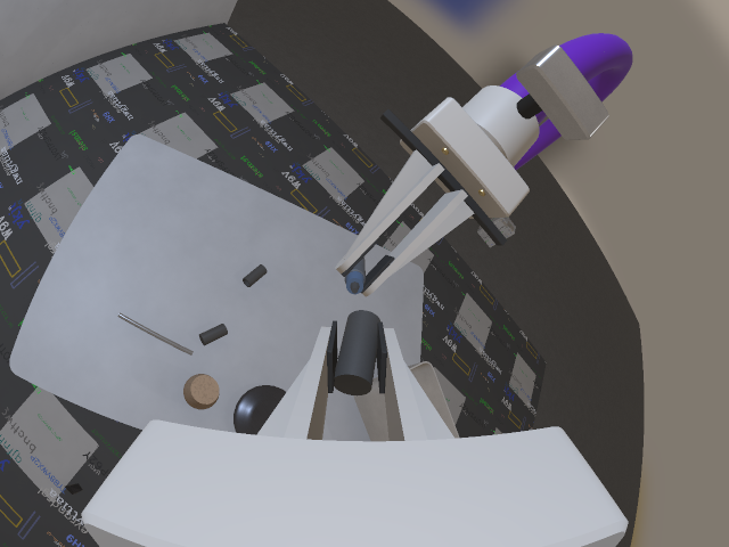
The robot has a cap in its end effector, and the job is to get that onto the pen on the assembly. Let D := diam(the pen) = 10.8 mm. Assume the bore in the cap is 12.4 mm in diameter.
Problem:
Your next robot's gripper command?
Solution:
Swing the cap's tail end 8° right and 24° toward the camera, pivoting on its leading end. Move the cap 4.9 mm left and 5.9 mm toward the camera. Then push it straight on.
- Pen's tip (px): (354, 290)
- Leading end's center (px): (364, 321)
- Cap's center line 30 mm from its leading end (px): (354, 373)
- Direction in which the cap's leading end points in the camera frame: [0.14, -0.63, 0.76]
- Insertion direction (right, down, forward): [-0.01, -0.28, 0.96]
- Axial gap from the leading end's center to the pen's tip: 27.4 mm
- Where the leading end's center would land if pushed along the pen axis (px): (363, 301)
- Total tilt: 25°
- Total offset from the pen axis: 7.7 mm
